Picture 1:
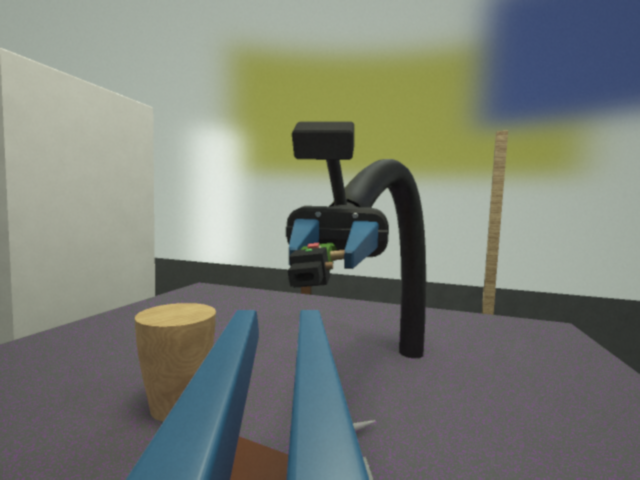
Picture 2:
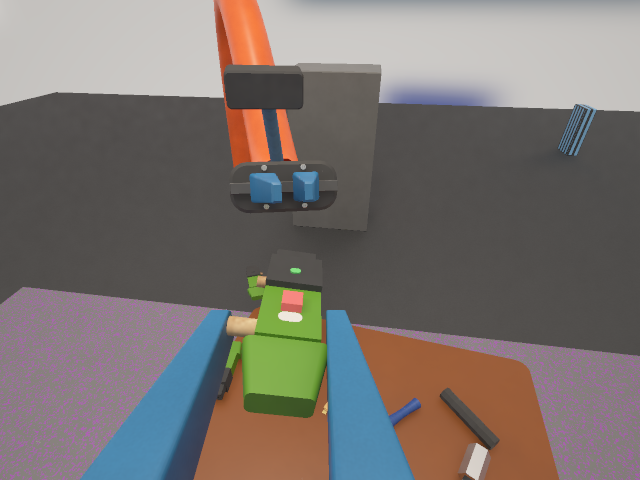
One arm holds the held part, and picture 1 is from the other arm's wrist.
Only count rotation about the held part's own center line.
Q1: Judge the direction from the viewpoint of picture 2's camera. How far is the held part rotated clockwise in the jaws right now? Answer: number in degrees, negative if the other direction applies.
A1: 9

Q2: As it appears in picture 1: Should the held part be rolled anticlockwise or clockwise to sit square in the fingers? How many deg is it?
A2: 9° clockwise

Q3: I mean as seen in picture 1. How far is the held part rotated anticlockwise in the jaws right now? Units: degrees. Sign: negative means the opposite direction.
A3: 9
